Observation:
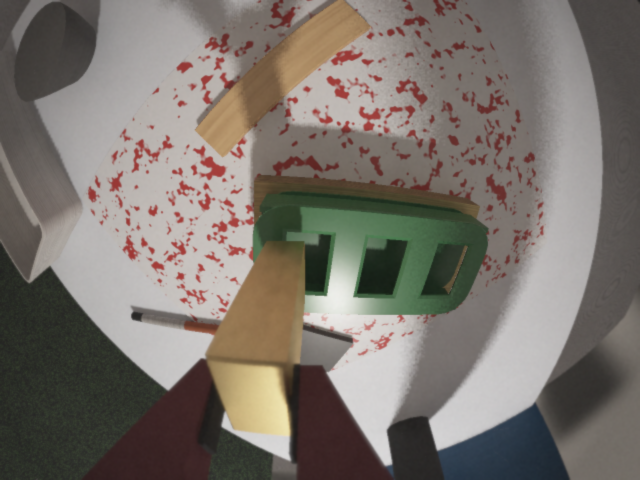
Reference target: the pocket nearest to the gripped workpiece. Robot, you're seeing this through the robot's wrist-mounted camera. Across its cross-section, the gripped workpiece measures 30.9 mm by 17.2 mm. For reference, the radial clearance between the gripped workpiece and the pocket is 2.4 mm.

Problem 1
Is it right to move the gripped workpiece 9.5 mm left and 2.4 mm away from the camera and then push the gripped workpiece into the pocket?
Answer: No. That move goes the wrong way. Tilt the gripped workpiece's tail end 2° right and 8° away from the camera, pivoting on its tip. Twist it 4° clockwise, as seen from its tail end. Shift the gripped workpiece 9.5 mm right and 2.4 mm away from the camera. Then guide it straight in.
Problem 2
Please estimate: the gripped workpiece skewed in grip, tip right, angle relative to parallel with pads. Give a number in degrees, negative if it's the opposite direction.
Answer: 1
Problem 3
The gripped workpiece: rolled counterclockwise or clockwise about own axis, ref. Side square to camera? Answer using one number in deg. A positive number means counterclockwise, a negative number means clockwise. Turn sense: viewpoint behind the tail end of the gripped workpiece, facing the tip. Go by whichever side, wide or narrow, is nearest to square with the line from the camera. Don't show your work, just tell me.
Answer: 15
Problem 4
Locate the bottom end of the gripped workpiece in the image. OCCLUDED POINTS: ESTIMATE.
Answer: (286, 271)
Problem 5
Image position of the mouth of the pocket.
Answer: (306, 265)
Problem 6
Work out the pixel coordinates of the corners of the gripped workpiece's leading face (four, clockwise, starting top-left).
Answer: (269, 242), (302, 242), (303, 297), (272, 296)
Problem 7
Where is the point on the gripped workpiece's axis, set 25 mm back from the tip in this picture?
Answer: (279, 298)
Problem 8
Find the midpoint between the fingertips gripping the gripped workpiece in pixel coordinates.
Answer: (261, 370)
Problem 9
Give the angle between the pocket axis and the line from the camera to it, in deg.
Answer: 32
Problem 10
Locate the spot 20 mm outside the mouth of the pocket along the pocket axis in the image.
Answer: (306, 288)
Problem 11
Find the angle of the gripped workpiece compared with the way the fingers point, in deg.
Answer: 8
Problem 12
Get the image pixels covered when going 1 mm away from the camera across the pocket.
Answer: 1.6
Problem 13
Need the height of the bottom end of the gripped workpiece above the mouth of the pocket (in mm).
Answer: 10.5
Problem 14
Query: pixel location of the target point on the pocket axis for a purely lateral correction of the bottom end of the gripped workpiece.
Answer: (306, 276)
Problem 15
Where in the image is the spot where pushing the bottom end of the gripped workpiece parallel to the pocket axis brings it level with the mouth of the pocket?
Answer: (288, 259)
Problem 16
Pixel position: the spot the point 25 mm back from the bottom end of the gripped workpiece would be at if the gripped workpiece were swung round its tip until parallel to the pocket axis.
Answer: (282, 305)
